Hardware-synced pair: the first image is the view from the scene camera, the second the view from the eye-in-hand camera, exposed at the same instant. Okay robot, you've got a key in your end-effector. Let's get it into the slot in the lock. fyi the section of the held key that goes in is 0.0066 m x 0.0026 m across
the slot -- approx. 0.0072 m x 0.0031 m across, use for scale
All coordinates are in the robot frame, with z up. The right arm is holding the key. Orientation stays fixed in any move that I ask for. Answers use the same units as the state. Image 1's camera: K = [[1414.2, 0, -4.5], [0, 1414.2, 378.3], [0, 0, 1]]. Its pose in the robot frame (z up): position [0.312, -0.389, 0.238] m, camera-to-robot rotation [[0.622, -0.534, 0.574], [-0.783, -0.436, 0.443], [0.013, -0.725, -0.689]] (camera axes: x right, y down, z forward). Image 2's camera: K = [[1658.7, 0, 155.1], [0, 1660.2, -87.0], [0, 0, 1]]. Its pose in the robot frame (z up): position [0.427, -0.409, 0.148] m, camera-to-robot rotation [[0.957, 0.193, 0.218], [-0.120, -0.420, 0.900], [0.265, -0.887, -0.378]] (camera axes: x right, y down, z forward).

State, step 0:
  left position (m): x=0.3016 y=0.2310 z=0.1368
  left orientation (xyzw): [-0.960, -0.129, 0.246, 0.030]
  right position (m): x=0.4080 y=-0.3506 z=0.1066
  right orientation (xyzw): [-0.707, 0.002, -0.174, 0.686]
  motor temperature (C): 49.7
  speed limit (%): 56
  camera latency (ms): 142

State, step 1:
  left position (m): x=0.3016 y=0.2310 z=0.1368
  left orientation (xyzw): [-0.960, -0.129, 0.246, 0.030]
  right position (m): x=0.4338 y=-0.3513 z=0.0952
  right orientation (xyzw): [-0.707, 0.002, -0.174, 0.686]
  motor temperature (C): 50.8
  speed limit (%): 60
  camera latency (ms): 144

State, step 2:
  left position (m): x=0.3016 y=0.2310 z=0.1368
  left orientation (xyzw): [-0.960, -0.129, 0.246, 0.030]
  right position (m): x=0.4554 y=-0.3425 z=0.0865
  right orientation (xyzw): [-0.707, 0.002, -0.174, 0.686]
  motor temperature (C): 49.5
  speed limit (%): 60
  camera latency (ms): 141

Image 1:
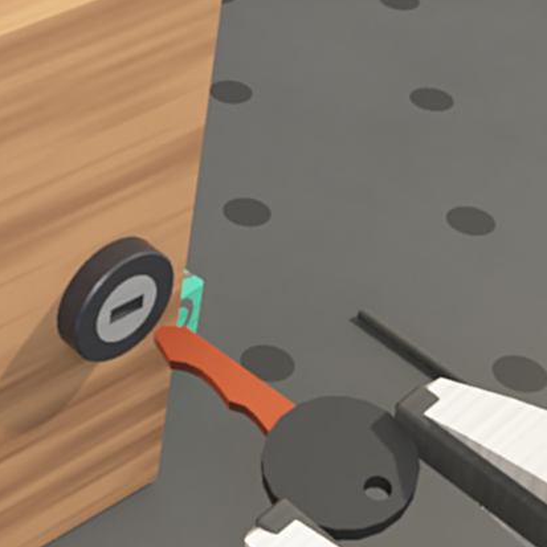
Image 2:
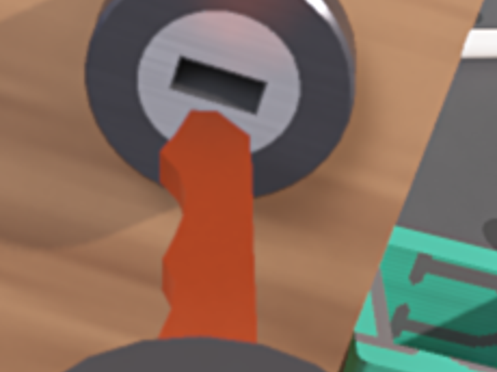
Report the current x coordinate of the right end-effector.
0.4554 m
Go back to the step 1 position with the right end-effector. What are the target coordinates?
x=0.4338 y=-0.3513 z=0.0952
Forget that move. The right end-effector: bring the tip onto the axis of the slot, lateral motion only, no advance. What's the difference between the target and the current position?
x=0.0006 y=-0.0002 z=-0.0007
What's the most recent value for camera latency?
141 ms
